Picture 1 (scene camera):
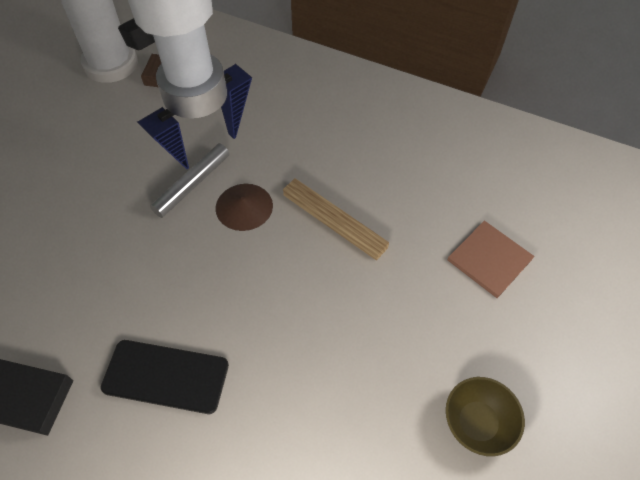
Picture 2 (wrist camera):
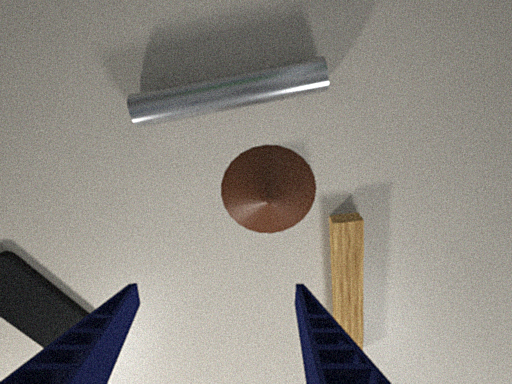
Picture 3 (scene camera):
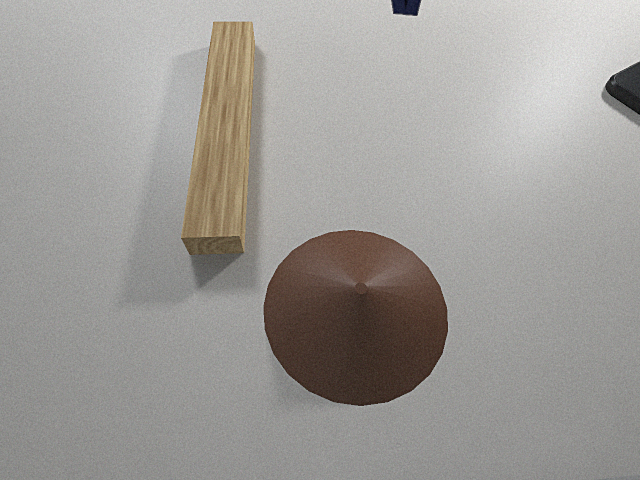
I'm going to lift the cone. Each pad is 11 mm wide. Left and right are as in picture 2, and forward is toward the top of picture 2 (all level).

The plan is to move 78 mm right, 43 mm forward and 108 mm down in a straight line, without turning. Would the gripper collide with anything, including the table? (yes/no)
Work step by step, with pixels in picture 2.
Path of the gripper's tip: (217, 293) to (341, 140)
Height above the table: 138 mm to 30 mm
Nothing is in the way.
Answer: no
